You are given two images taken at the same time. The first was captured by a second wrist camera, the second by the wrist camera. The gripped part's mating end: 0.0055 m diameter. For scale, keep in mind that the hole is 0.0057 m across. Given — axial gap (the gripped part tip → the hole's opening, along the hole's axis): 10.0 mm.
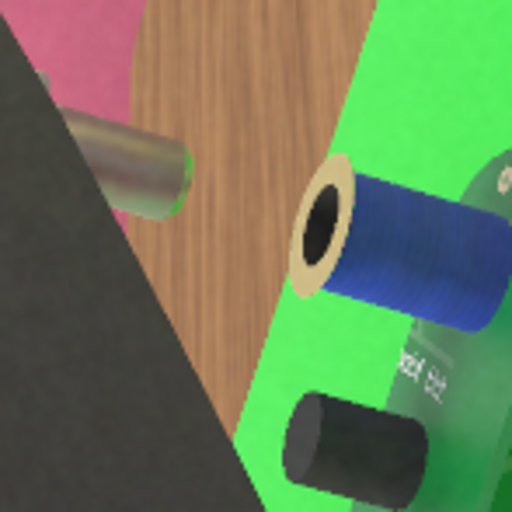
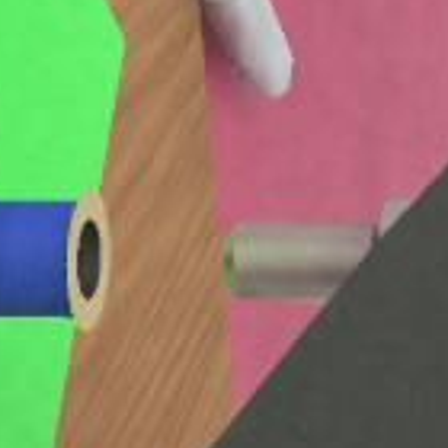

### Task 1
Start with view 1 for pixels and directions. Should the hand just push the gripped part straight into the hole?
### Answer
Yes. It's lined up and straight, so guide it straight in.
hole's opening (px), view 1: (321,225)
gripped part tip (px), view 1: (182,184)
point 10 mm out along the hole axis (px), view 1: (182,184)
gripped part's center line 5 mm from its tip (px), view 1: (111,163)
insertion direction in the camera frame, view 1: [0.94, 0.29, 0.16]
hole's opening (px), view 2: (88,259)
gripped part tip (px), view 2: (230,261)
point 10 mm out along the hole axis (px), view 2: (230,261)
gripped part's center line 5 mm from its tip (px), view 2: (301,262)
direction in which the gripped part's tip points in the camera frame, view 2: [-1.00, -0.02, 0.02]
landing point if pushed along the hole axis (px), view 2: (88,259)
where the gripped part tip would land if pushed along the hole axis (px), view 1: (321,225)
